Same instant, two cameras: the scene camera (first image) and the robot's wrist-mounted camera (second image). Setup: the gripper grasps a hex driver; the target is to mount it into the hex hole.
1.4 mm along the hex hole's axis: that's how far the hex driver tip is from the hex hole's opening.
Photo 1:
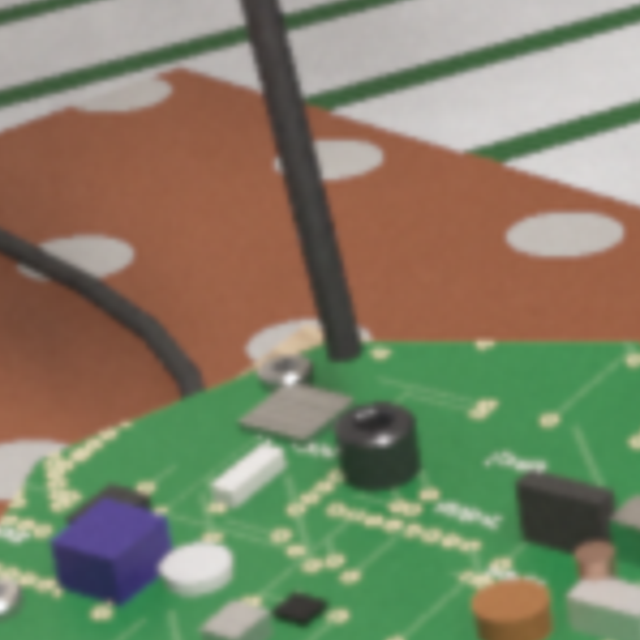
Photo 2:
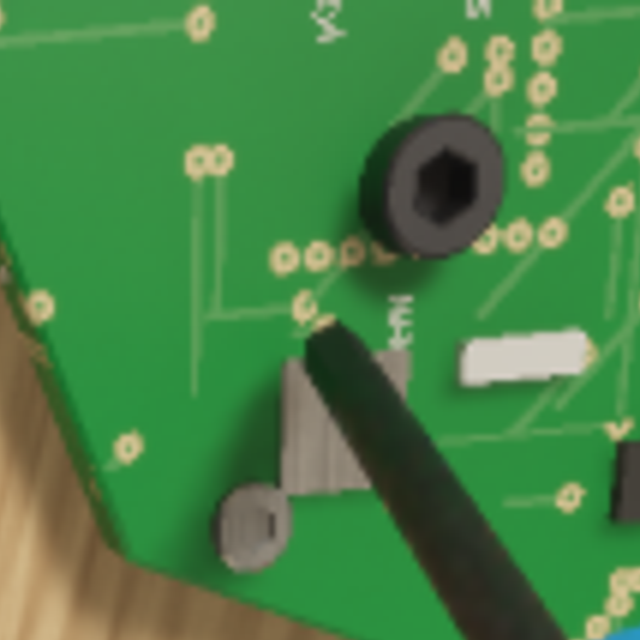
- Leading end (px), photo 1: (346, 357)
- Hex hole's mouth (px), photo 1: (373, 420)
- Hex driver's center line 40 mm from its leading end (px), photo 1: (262, 14)
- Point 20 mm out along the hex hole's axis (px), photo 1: (348, 256)
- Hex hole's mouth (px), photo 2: (446, 187)
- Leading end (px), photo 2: (330, 350)
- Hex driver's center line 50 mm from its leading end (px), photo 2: (501, 618)
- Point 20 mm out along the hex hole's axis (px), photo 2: (553, 192)
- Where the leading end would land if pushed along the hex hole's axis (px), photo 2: (324, 349)
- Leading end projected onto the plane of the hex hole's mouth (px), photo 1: (348, 368)

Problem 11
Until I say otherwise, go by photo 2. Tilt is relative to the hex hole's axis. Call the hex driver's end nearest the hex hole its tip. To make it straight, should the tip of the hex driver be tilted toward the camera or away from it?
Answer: The tip should be tilted 3° toward the camera.

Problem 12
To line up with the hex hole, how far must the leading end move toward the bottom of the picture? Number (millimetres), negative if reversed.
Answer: -11.0

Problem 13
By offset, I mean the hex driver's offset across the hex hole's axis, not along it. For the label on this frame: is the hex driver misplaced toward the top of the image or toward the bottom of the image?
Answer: Bottom

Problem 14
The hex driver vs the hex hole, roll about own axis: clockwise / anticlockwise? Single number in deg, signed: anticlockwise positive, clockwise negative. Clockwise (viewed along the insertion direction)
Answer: -4

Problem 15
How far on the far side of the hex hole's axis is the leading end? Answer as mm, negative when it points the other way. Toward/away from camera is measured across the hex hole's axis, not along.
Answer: -6.0

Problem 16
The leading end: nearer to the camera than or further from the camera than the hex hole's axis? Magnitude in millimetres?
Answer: Nearer, 6.0 mm

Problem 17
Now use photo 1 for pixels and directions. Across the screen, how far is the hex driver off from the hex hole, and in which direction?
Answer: 1.9 mm to the left

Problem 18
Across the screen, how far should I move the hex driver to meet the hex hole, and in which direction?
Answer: 1.9 mm to the right

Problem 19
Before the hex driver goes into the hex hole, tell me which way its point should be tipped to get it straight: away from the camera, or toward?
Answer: Away
